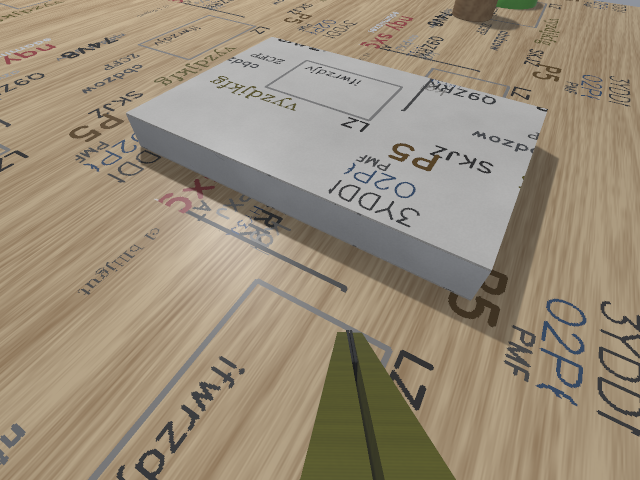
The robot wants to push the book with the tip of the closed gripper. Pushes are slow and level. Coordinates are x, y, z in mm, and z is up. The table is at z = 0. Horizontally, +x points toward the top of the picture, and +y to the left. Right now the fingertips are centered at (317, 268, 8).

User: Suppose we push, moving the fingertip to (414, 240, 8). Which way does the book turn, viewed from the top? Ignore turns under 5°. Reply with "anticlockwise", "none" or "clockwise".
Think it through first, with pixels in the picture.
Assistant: The push goes from (348, 342) to (394, 158).
In the picture, it goes mostly up.
The center of mass is at (340, 128).
The push's line passes right of the center of mass.
Pushing up, right of the center of mass, turns it counterclockwise.
Answer: anticlockwise
